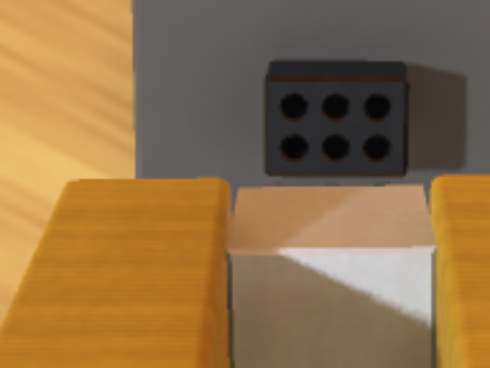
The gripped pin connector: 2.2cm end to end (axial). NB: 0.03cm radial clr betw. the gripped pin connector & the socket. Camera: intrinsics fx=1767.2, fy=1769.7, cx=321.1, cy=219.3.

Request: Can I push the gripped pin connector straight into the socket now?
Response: Yes. It's lined up and straight, so slide it straight in.
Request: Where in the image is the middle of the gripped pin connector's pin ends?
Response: (331,216)
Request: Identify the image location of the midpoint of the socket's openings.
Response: (336,128)
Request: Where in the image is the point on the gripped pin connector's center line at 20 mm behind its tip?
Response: (331,306)
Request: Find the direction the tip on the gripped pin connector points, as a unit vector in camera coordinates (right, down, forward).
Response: [0.00, -0.26, 0.97]
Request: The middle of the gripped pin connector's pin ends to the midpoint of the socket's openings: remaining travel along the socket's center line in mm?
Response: Unclear from nearly end-on: roughly 24 to 40 mm. A side view would help.
